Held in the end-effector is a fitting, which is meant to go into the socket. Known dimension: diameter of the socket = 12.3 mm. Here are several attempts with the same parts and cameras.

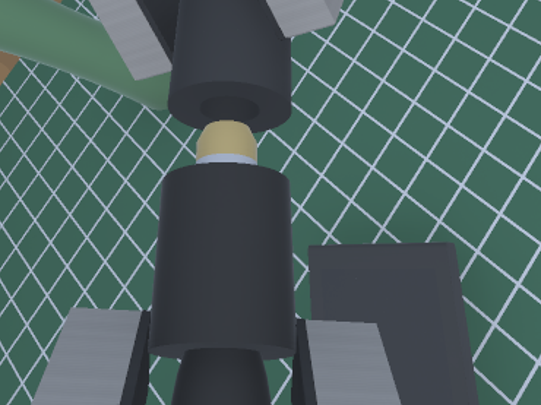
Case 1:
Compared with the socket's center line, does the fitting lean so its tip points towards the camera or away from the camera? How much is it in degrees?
Towards, 1 degree
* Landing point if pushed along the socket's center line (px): (228, 100)

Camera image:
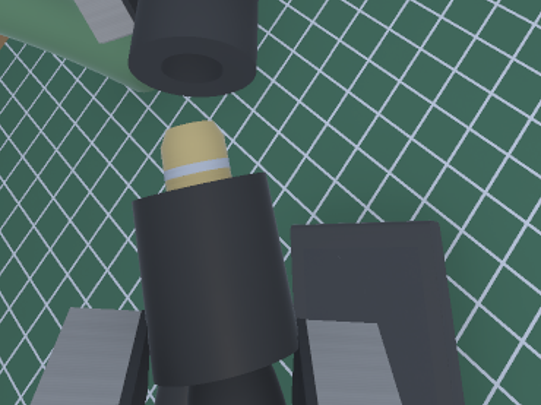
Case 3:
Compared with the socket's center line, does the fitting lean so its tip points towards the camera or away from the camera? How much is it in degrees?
Towards, 15 degrees
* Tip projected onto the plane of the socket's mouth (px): (196, 59)

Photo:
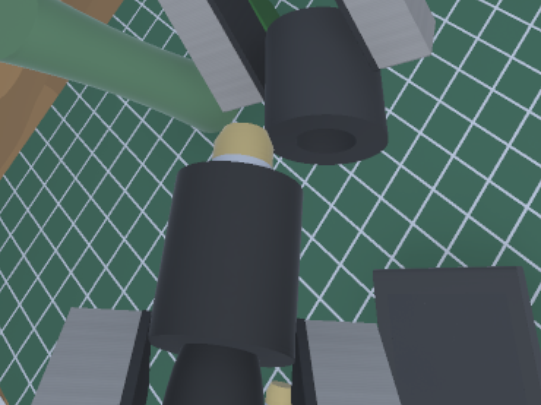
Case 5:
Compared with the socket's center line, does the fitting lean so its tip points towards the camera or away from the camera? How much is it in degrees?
0 degrees
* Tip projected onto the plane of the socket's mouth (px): (246, 119)
